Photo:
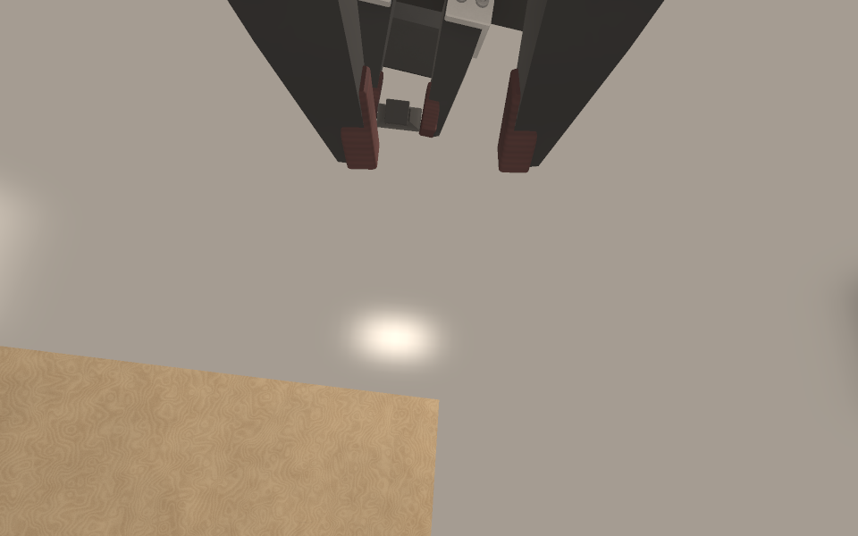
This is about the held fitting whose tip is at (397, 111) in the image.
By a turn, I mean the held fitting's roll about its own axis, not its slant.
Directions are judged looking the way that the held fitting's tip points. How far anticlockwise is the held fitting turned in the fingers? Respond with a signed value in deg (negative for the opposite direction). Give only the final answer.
-5

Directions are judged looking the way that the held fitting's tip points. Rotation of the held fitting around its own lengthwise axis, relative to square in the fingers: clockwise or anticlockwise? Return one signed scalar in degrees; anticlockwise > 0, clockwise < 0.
-5
